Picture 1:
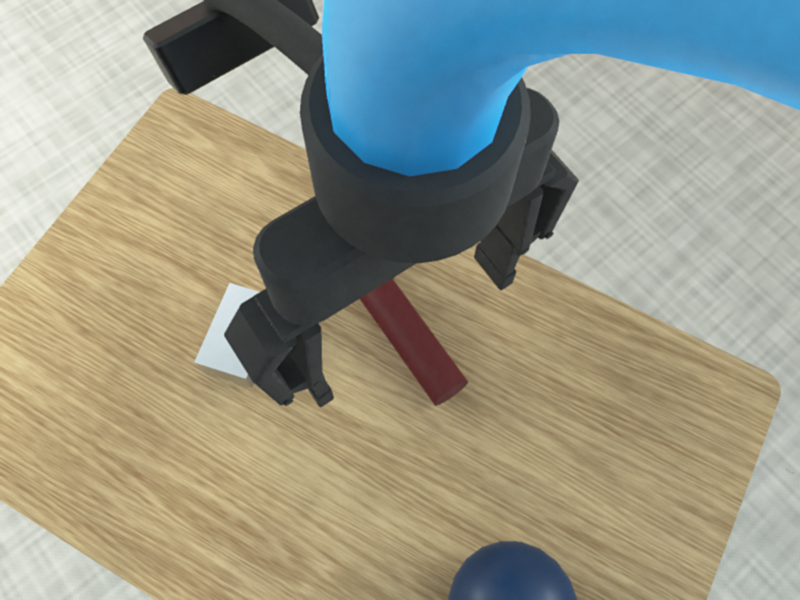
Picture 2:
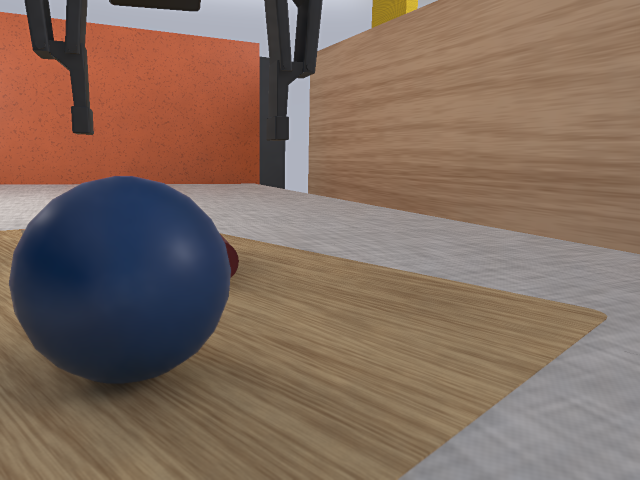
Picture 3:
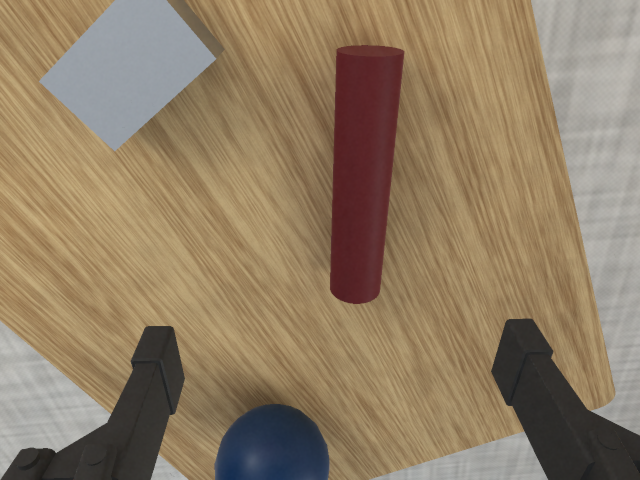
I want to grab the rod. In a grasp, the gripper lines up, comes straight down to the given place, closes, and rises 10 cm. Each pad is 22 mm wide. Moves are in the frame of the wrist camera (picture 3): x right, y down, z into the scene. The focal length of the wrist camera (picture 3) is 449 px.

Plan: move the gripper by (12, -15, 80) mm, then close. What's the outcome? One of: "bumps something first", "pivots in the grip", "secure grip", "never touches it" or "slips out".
secure grip

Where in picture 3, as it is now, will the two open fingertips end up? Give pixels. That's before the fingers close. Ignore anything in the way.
(253, 282) and (458, 279)
